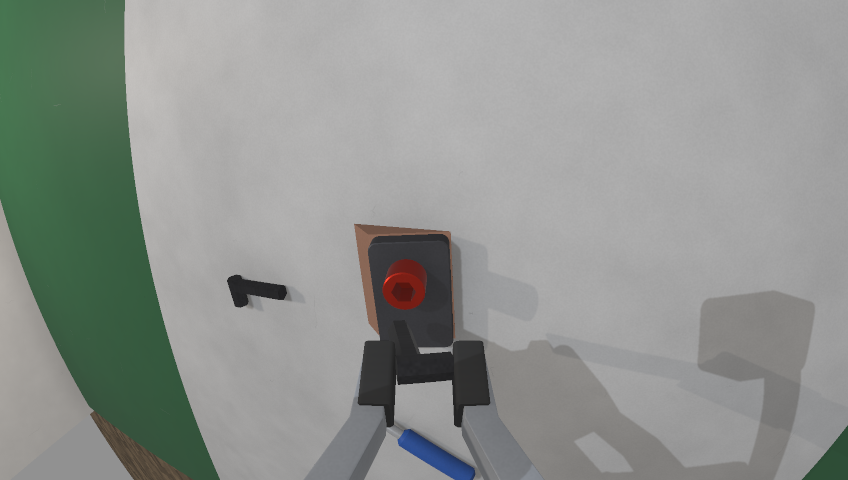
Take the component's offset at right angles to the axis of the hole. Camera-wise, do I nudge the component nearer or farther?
nearer
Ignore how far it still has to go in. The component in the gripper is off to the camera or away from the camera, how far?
Away from the camera, 12.5 mm.
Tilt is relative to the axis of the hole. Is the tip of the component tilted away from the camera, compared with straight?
Yes
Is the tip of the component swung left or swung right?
It's swung left.
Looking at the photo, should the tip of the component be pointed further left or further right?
It should be pointed further right.
